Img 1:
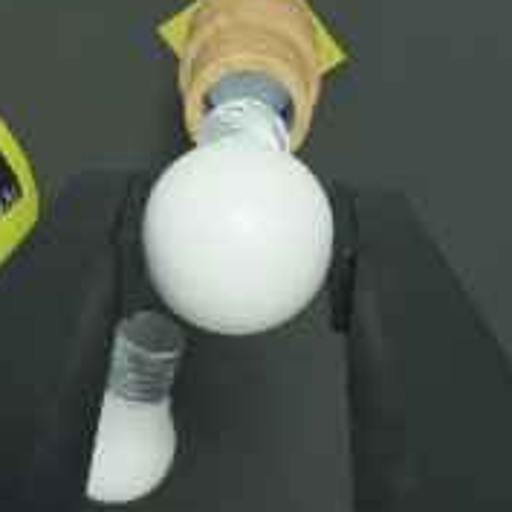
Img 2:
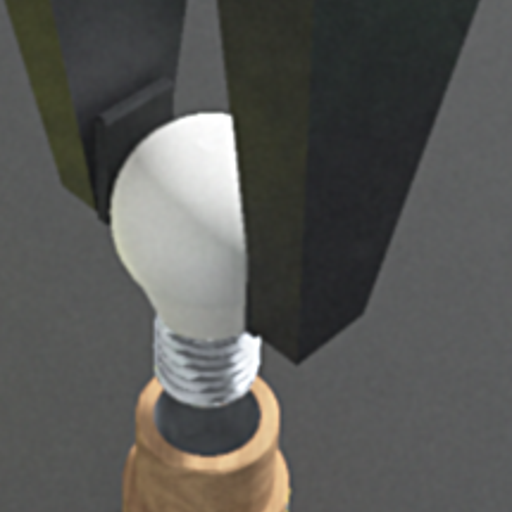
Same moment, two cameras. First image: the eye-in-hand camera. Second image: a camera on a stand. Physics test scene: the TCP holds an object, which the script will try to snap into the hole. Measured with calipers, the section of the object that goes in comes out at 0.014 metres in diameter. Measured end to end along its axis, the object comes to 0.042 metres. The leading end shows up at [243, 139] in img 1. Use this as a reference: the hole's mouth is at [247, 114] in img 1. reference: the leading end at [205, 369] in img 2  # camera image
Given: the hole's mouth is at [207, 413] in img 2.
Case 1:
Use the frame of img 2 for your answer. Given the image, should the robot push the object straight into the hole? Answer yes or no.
Yes. It's lined up and straight, so push it straight in.
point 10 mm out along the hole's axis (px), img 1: [245, 141]
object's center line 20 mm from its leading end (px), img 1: [239, 201]
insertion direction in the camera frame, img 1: [0.01, -0.44, 0.90]
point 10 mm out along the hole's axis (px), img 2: [208, 366]
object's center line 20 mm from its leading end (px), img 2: [209, 267]
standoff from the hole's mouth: 9.1 mm
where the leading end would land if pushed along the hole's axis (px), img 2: [204, 412]
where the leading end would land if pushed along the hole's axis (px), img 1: [245, 115]
